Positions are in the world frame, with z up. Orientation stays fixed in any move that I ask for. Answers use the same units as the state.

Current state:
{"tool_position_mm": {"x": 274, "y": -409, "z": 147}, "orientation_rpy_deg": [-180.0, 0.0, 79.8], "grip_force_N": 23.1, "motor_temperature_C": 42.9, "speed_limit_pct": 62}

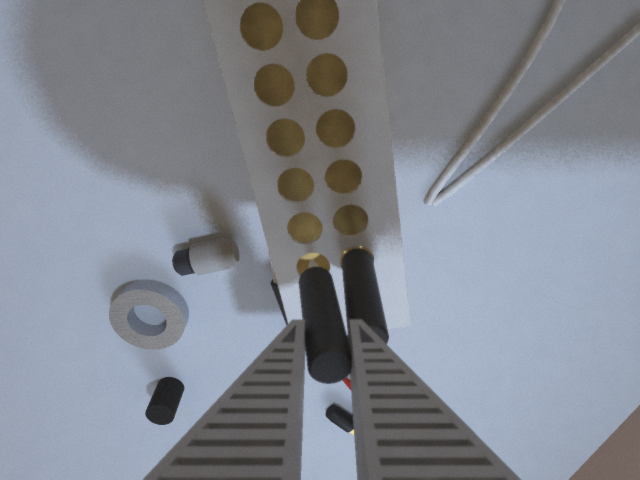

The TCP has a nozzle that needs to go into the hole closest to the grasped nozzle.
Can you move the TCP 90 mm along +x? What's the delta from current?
{"x": 90, "y": 0, "z": 0}
